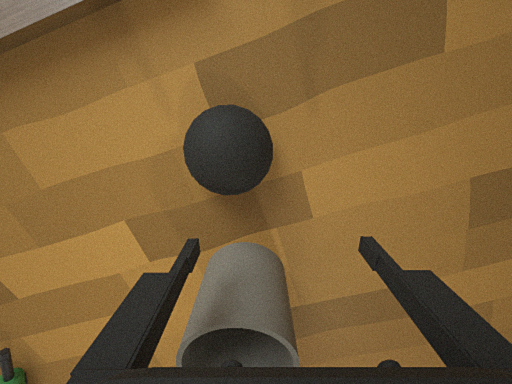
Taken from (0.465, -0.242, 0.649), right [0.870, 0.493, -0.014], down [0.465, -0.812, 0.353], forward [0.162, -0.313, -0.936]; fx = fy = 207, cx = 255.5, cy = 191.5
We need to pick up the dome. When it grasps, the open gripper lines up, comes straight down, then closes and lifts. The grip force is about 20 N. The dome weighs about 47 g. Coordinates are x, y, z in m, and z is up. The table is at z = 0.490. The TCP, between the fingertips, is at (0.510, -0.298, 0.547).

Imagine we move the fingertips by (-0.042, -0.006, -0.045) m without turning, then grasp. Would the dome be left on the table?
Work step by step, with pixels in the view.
Open fingertips: (161, 192) and (282, 190)
Their height above the table: 0.012 m
Way in: clear.
The fingers overlap it by 0.012 m from their tips.
They meet a corner or a slope.
That's too steep for friction to hold.
Answer: Yes

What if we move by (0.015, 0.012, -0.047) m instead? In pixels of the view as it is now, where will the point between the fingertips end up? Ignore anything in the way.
(298, 205)

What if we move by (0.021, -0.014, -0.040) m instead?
(287, 238)
